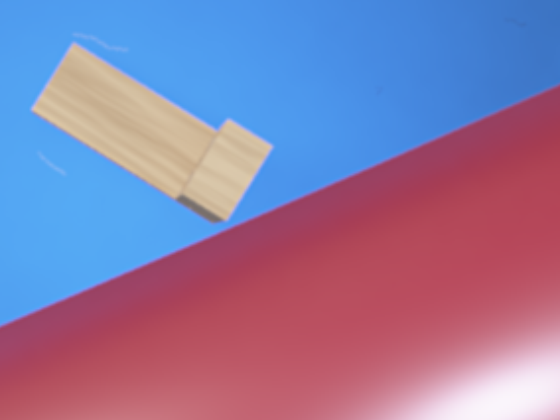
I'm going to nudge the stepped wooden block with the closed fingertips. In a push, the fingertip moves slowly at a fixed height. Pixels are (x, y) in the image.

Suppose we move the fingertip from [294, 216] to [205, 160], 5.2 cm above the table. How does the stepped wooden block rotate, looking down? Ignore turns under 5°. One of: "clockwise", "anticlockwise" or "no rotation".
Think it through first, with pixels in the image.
In the image, it goes mostly left.
The center of mass is at [176, 150]. Projected to the push's height, it's at [180, 145].
The push's line passes through the center of mass.
Pushing left, through the center of mass, slides it with almost no turn.
Answer: no rotation
